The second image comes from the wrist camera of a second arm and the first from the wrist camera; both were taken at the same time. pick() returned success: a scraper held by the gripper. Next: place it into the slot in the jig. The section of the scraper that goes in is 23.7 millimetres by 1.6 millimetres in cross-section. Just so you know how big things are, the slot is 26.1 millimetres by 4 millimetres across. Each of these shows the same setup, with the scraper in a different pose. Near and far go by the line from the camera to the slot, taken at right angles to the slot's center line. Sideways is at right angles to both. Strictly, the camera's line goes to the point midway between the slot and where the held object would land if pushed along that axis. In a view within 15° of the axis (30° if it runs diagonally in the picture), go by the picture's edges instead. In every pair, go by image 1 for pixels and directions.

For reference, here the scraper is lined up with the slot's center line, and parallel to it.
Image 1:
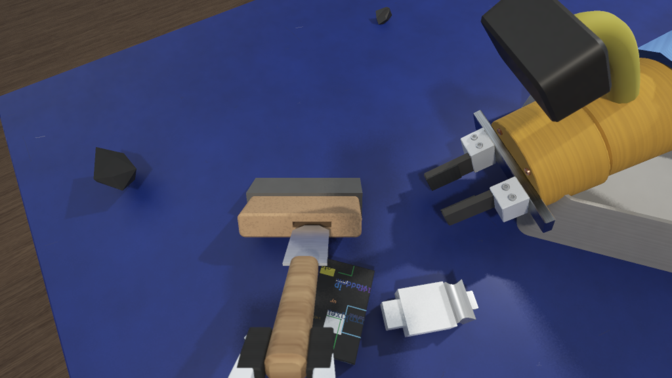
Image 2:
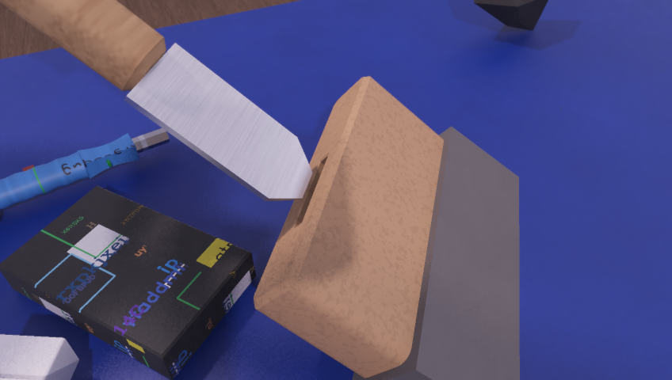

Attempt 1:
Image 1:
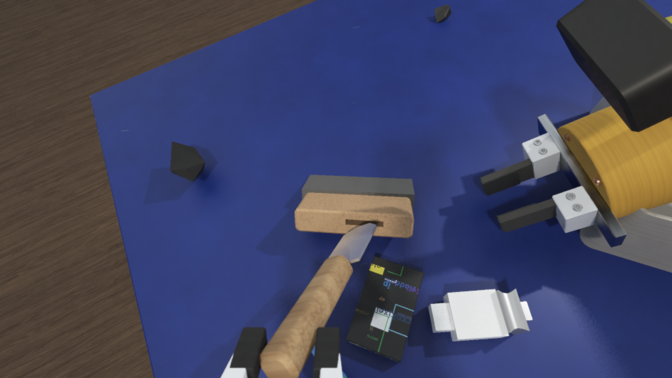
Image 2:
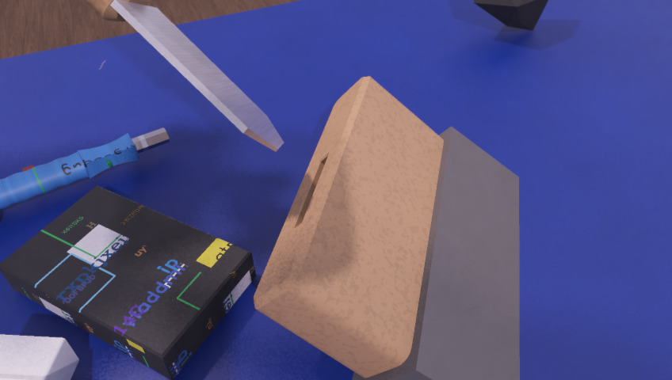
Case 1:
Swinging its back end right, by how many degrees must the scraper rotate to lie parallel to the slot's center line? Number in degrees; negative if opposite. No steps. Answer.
+11

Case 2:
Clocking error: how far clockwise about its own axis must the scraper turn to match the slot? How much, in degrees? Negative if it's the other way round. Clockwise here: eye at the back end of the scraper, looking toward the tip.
+29
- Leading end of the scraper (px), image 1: (363, 225)

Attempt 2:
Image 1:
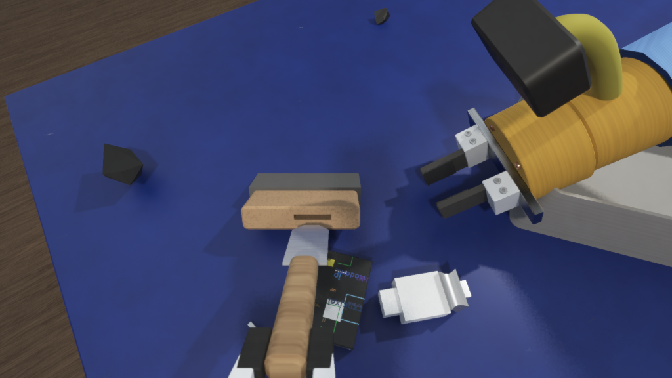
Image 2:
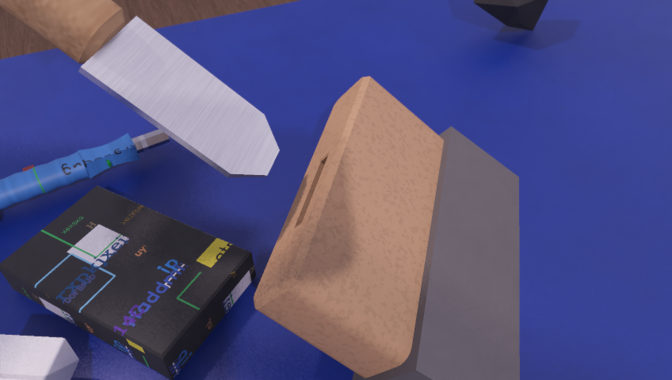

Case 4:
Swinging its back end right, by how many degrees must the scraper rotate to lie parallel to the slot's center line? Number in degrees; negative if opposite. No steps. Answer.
0

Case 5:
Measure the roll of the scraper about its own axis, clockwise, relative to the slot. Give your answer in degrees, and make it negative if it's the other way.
0
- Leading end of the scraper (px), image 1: (311, 225)

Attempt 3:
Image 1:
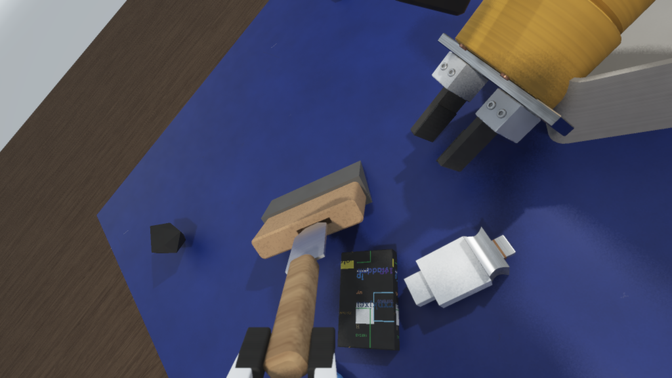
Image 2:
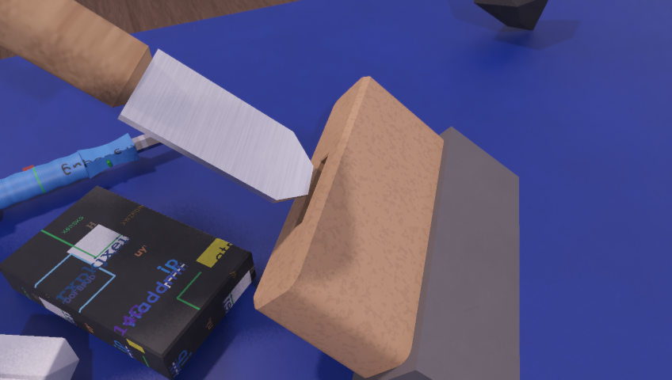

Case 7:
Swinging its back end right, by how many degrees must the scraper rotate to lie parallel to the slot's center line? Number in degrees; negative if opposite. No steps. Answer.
-6

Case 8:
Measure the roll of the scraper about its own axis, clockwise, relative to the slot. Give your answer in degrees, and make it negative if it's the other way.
-1
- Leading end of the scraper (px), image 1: (311, 225)

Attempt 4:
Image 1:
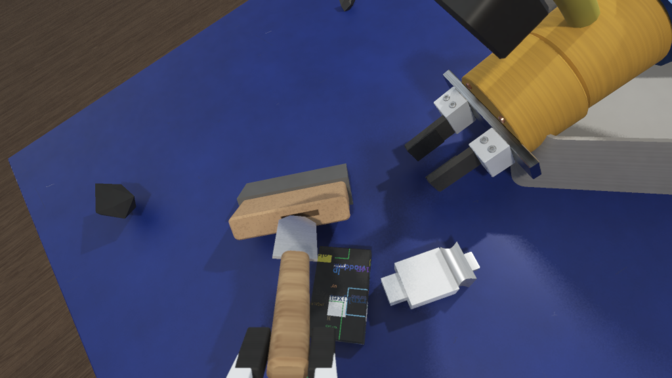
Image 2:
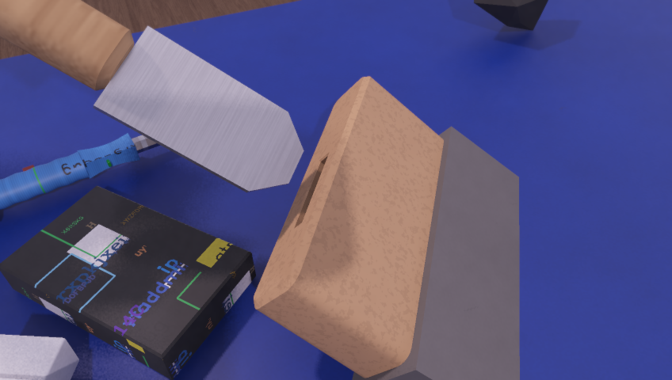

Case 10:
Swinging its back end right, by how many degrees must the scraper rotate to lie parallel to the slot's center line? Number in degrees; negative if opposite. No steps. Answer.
-6

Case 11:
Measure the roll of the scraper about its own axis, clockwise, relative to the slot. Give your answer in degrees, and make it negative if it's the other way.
+20
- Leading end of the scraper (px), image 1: (297, 216)
